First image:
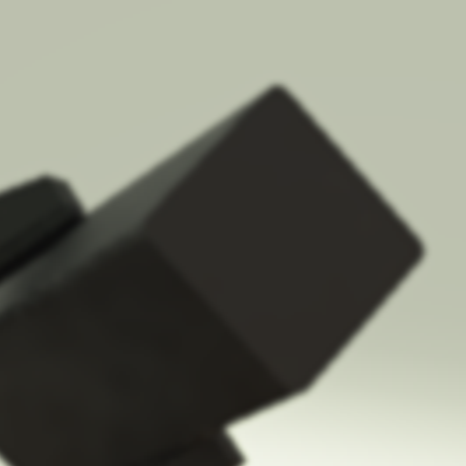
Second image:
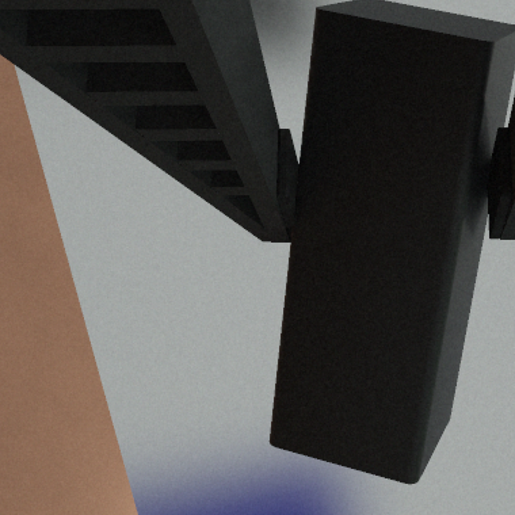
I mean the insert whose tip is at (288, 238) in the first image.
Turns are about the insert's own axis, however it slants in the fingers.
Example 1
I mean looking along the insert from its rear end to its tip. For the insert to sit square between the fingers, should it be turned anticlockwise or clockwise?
anticlockwise

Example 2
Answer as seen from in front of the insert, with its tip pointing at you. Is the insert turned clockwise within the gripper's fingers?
no

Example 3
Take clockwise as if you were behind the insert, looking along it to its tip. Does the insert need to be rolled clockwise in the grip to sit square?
no
